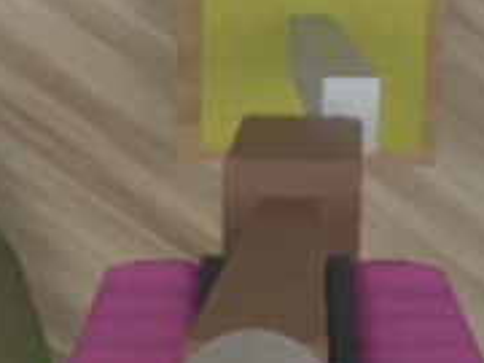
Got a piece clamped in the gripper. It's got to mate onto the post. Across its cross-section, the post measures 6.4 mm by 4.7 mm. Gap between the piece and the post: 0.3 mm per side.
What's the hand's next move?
Tilt the piece's back end 7 degrees right, pivoting on its leading end. Move the piece 4.2 mm right and 5.8 mm up in the image. Then slide it straight on.
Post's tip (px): (350, 115)
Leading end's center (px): (300, 184)
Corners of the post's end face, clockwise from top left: (324, 77), (379, 78), (375, 153), (321, 152)
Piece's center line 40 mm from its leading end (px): (272, 341)
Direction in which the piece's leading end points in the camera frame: [0.08, -0.28, 0.96]
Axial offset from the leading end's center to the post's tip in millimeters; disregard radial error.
Hard to tell from nearly end-on: roughly 0 to 10 mm. A side view would settle it.
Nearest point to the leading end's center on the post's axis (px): (351, 117)
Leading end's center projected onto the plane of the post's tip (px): (300, 182)
